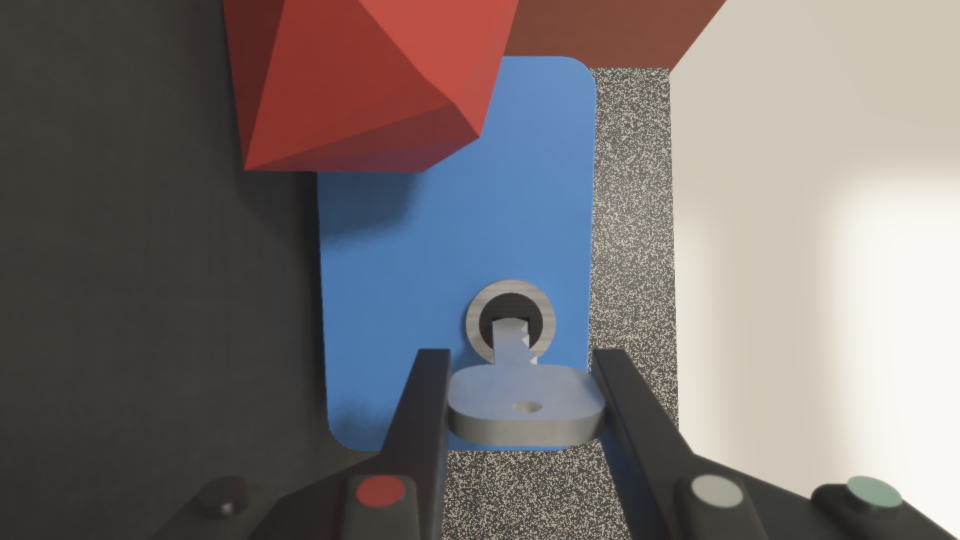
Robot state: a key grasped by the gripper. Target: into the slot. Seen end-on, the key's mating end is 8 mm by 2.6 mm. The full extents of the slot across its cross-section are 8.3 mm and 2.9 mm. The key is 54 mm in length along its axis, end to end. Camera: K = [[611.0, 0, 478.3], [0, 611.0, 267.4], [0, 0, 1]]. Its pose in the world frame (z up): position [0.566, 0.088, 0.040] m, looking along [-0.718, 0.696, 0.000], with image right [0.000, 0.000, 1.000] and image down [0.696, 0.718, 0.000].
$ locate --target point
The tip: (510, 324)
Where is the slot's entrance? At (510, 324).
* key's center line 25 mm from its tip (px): (517, 361)
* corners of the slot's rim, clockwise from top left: (491, 317), (530, 317), (529, 330), (491, 330)
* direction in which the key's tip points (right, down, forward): [0.01, -0.17, 0.99]
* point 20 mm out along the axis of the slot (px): (516, 352)
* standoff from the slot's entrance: 0.2 mm
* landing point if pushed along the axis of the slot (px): (510, 323)

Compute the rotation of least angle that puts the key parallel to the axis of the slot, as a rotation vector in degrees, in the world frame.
[0, 0, 0]

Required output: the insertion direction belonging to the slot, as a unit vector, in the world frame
[-0.83, 0.56, 0.00]

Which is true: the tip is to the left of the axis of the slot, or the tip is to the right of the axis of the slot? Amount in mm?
0.0 mm

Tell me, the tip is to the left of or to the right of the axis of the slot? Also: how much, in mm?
0.0 mm

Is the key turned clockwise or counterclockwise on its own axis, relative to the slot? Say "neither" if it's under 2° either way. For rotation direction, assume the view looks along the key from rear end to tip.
neither

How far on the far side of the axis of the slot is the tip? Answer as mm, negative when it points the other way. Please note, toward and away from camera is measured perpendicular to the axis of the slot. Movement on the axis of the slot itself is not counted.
-0.1

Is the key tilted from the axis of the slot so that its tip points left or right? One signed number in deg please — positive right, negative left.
0.3

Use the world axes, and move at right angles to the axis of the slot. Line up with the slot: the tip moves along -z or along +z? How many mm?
0.1 mm +z

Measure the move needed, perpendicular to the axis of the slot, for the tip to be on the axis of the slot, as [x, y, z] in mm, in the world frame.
[0.0, 0.0, 0.1]
